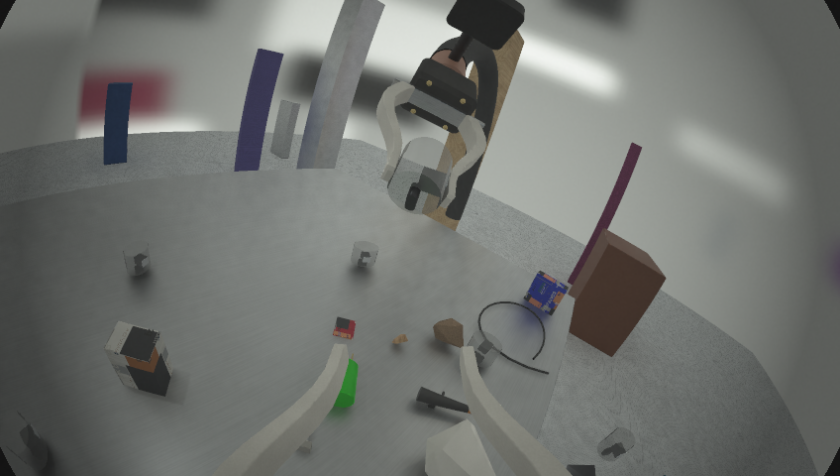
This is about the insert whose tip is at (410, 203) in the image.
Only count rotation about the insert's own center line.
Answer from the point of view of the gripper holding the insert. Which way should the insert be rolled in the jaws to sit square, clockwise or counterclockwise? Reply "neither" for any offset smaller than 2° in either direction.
Counterclockwise
